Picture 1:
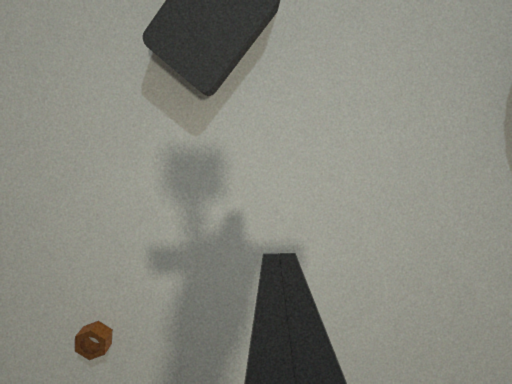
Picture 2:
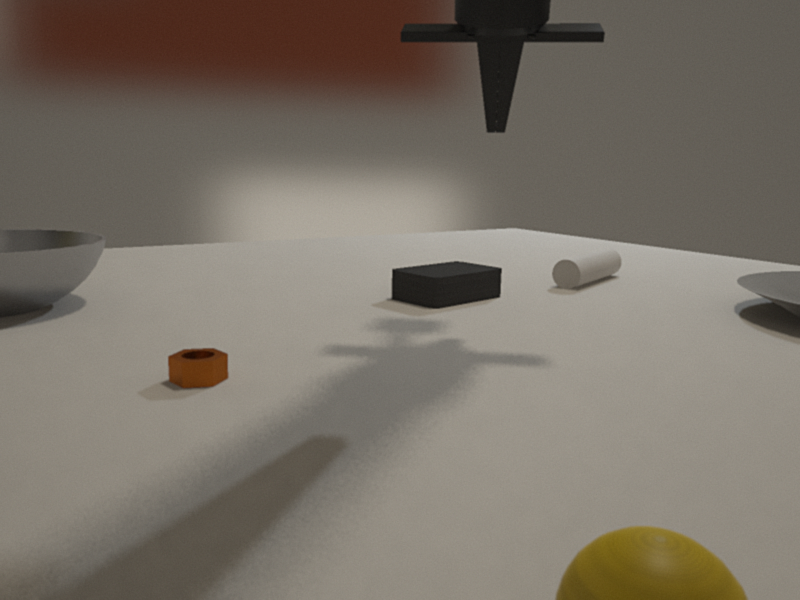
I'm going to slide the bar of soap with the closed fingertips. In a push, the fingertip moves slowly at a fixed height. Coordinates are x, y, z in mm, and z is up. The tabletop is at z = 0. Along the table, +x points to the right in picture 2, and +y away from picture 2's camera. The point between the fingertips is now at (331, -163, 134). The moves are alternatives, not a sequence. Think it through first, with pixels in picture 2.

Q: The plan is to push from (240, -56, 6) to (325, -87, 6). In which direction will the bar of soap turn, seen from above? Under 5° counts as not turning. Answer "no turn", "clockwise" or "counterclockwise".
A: Center of mass: (447, 283)
Path: (360, 292) to (467, 302)
Looking along the push, its line passes 41 mm right of the center of mass.
Pushing on the right turns it counterclockwise.
Answer: counterclockwise

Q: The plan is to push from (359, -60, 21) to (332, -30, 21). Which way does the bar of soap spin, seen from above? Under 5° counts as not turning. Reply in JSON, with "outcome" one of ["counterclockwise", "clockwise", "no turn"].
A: Center of mass: (447, 283)
Path: (507, 279) to (469, 272)
Looking along the push, its line passes 20 mm right of the center of mass.
Pushing on the right turns it counterclockwise.
Answer: {"outcome": "counterclockwise"}
